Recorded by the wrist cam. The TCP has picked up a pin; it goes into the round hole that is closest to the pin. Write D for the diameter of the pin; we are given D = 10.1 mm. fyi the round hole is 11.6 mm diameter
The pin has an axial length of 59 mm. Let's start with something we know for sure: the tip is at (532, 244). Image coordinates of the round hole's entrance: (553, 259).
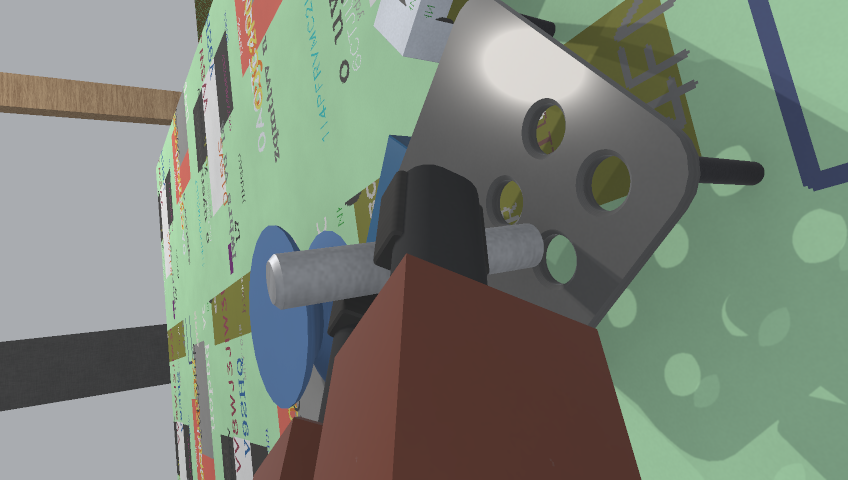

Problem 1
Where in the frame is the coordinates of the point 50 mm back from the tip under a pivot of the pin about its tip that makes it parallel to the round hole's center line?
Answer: (330, 255)
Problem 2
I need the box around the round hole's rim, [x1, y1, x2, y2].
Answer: [534, 234, 573, 285]
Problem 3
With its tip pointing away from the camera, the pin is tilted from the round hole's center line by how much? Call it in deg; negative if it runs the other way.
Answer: -6
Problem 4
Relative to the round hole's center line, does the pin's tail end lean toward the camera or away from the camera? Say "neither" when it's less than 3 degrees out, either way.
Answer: away
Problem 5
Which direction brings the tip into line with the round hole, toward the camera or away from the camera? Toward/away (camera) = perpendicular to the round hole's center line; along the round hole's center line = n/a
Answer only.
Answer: toward
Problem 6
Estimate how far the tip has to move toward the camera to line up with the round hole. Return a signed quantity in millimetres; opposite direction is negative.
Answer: 3.6
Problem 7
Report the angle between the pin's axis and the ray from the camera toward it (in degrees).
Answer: 51 degrees
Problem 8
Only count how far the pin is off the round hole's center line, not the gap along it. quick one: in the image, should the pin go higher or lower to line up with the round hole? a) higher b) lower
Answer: b
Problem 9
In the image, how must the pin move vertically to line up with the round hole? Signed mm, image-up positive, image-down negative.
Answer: -3.7 mm
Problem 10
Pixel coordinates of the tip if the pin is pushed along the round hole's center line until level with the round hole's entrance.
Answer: (540, 244)
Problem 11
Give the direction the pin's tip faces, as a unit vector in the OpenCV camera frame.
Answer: [0.88, -0.11, 0.46]
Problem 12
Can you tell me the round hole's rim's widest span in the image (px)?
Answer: 51 px
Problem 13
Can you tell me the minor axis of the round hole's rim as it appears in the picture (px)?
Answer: 38 px
